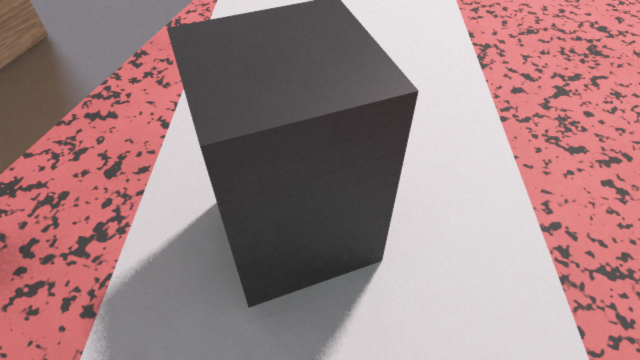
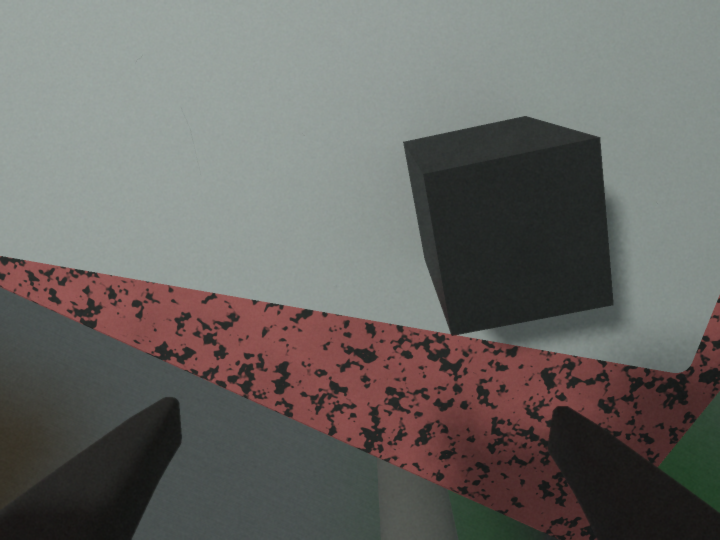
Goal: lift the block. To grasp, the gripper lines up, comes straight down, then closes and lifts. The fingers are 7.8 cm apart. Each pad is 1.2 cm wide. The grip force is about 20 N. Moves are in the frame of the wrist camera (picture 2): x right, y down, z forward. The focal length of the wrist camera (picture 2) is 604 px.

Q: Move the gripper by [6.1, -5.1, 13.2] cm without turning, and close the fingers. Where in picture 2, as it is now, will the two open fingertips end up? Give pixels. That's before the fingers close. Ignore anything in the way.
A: [413, 224] and [594, 229]

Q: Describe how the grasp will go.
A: It's held firmly, and lifts cleanly.

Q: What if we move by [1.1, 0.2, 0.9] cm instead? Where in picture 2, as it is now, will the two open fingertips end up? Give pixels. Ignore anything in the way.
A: [241, 420] and [587, 427]

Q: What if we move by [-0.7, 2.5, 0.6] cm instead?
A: [155, 526] and [509, 532]

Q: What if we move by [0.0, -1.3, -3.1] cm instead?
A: [123, 384] and [610, 395]

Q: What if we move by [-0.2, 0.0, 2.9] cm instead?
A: [205, 392] and [506, 398]
